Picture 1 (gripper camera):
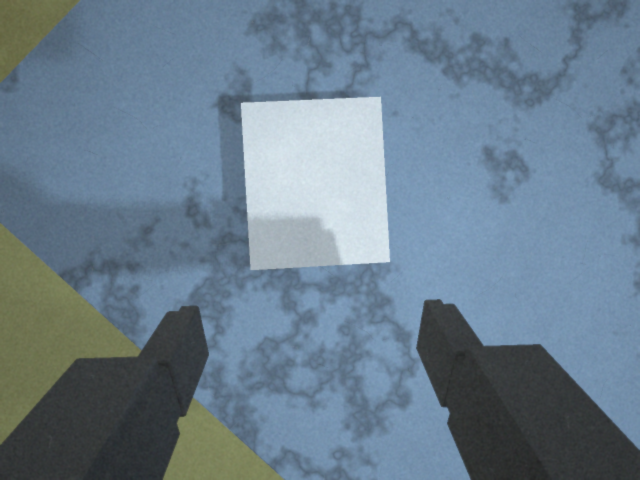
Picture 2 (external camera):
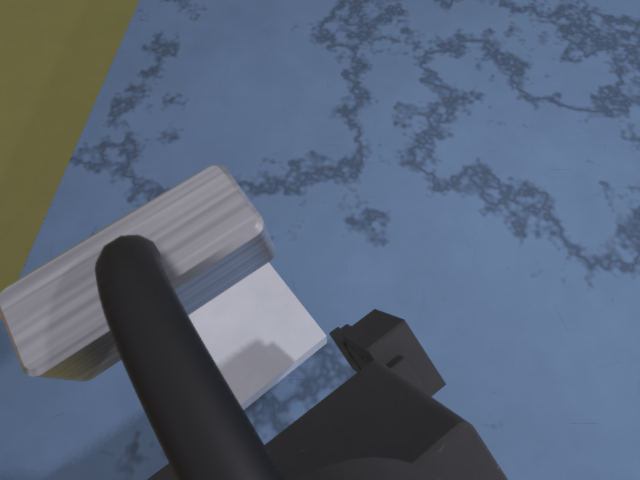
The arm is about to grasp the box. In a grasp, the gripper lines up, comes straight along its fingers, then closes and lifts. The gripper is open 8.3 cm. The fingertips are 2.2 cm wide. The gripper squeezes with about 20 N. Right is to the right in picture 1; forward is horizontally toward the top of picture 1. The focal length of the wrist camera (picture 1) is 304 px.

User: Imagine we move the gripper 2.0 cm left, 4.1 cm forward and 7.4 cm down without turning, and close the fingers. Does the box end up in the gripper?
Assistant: No.

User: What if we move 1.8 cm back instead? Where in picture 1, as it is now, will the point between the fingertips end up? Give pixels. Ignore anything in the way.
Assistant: [313, 374]

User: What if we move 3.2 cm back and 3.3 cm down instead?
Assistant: [312, 373]

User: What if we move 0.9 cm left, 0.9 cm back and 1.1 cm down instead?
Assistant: [291, 340]

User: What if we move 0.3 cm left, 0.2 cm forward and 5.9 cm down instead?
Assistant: [307, 293]

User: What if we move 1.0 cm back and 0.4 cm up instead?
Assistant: [313, 358]

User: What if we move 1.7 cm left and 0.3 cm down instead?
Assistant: [271, 326]

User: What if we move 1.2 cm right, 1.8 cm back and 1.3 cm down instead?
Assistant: [342, 361]
